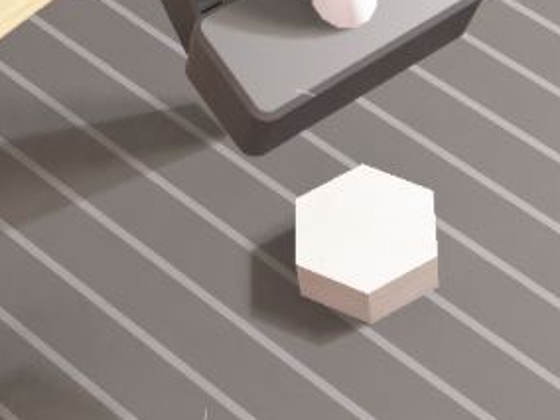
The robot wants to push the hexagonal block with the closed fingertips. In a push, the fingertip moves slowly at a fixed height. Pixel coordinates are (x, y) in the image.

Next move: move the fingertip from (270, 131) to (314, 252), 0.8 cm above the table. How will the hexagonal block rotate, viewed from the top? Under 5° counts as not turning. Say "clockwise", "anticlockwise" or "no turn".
anticlockwise
